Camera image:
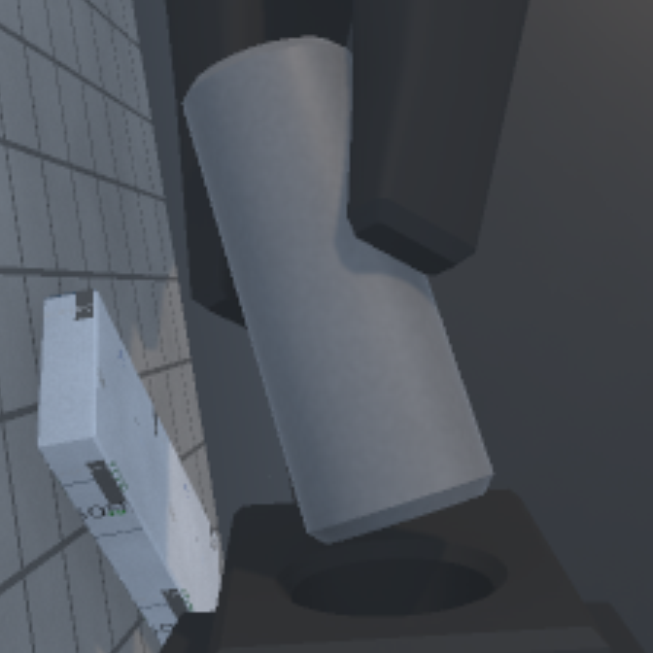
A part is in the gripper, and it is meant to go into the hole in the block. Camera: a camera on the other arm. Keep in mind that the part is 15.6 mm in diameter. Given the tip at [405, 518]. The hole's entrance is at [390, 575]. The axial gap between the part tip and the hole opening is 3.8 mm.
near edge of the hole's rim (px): [392, 610]
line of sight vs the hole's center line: 72.2°
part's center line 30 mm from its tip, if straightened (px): [379, 140]
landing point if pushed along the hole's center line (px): [409, 568]
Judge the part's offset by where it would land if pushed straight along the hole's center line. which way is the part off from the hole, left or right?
right
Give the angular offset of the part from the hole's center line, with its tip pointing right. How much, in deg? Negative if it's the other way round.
+14.2
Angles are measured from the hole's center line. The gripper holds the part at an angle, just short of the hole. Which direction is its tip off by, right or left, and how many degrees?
Right, 14.2 degrees
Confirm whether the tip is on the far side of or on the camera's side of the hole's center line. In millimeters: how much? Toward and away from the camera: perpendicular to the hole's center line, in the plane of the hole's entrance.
far side, 1 mm
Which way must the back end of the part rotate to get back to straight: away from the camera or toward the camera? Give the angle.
Toward the camera, 14.7°
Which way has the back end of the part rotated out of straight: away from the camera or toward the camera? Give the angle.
Away from the camera, 14.7°
